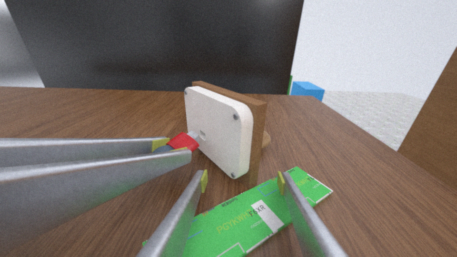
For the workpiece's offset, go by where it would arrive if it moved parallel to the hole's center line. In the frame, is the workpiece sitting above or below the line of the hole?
Above
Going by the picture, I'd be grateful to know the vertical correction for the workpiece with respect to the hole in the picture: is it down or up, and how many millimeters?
Down, 2.4 mm
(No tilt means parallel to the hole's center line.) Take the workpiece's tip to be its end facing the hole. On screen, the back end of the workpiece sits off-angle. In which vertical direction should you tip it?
Up
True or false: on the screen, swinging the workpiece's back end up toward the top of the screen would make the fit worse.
False
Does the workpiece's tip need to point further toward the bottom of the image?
Yes
